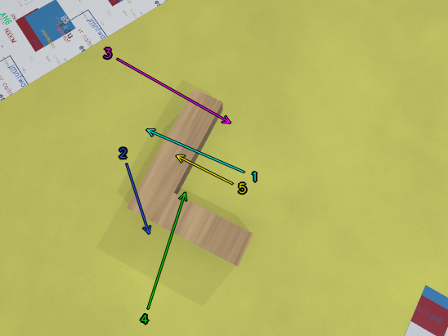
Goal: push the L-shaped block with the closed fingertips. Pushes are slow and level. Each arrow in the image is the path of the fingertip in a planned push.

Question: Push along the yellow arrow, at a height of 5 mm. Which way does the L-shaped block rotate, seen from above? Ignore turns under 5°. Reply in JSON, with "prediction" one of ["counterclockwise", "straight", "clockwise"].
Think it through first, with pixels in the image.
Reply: The push goes from (232, 183) to (177, 155).
In the image, it goes mostly left.
The center of mass is at (188, 183).
The push's line passes above the center of mass.
Pushing left, above the center of mass, turns it counterclockwise.
Answer: {"prediction": "counterclockwise"}
